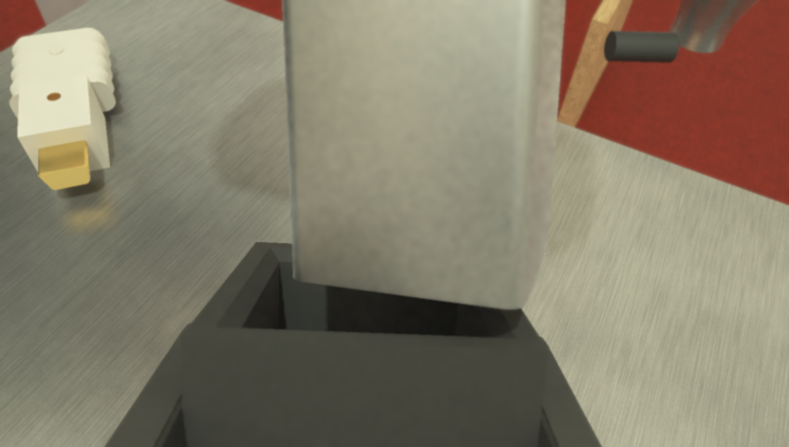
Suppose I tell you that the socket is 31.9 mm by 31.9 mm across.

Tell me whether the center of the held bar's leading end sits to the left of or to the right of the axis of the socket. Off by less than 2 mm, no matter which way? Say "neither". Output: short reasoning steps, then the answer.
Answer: Tip at (431, 258), socket at (369, 284)
Gap along the axis ≈ 5.1 mm
Pushed straight in, it lands at (429, 292)
Its miss has a component of 60.2 px to the right
Scale that way ≈ 6.8 px/mm
Offset = 60.2 / 6.8 = 8.9 mm
So: Right
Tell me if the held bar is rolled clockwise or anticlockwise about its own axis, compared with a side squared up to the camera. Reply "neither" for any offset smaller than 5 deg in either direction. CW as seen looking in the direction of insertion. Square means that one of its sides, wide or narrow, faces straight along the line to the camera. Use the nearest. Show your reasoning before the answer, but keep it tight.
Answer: Across its tip, its midline runs from (336, 247) to (538, 270)
Square to the camera, that would run from (328, 255) to (537, 261)
So it's rolled about 16° clockwise
So: Clockwise
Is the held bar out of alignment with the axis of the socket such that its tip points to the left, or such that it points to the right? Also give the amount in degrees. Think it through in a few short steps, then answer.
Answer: Tip at (431, 258)
30 mm back along its center line: (436, 39)
If it were straight, that would be at (447, 40)
The difference has a component of 11.0 px to the left
At about 7.61 px/mm, that's 11.0 / 7.61 = 1.4 mm
Its back end leans asin(1.4 / 30) = 3° that way, so its tip points to the right
So: Right, 3 deg
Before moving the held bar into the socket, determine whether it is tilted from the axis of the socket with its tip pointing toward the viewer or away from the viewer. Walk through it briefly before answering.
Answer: If it were straight, the held bar would be seen about 74° from end-on
It's seen about 72° from end-on
Its back end leans 74 - 72 = 2° toward the viewer, so its tip points away from the viewer
So: Away
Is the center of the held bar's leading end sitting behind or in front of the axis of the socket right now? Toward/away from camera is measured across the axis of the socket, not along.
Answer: In front
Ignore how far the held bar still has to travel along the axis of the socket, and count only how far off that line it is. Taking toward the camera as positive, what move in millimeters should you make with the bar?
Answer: -2.1 mm
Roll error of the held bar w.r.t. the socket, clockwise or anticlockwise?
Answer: Clockwise
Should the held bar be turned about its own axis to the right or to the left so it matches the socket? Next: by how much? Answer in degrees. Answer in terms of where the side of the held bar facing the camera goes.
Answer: Right, 21 deg
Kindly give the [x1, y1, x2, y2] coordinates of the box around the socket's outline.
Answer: [236, 250, 497, 331]
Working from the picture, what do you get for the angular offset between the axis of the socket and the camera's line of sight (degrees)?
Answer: 71 deg
